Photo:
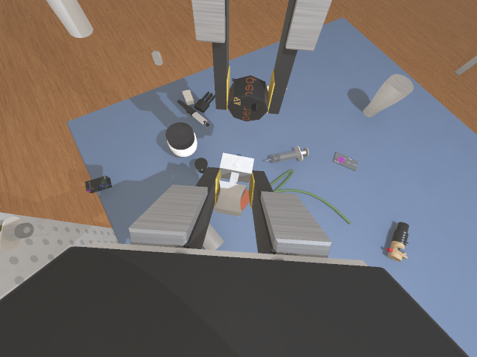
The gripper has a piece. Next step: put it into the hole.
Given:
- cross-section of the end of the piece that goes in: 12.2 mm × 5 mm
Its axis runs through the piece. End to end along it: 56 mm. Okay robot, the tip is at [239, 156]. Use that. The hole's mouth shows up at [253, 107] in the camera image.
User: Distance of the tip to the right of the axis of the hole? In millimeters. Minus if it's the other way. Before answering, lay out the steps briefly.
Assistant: Tip at [239, 156], hole at [253, 107]
Gap along the axis ≈ 51.3 mm
Pushed straight in, it lands at [242, 113]
Its miss has a component of 11.3 px to the left
Scale that way ≈ 0.95 px/mm
Offset = 11.3 / 0.95 = 11.9 mm
So: -11.9
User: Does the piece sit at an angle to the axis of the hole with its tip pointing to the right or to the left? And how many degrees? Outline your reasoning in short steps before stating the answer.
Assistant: Tip at [239, 156]
50 mm back along its center line: [228, 206]
If it were straight, that would be at [235, 207]
The difference has a component of 6.5 px to the left
At about 1.1 px/mm, that's 6.5 / 1.1 = 5.9 mm
Its rear end leans asin(5.9 / 50) = 7° that way, so its tip points to the right
So: 7° right
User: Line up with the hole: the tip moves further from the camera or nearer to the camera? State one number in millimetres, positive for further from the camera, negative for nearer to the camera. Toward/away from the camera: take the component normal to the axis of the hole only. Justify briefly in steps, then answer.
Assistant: Tip at [239, 156], hole at [253, 107]
Gap along the axis ≈ 51.3 mm
Pushed straight in, it lands at [242, 113]
Its miss has a component of 5.7 px further from the camera
Scale that way ≈ 0.62 px/mm
Offset = 5.7 / 0.62 = 9.2 mm
So: -9.2
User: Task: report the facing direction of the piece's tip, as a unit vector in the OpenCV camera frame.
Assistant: [0.19, -0.93, 0.31]
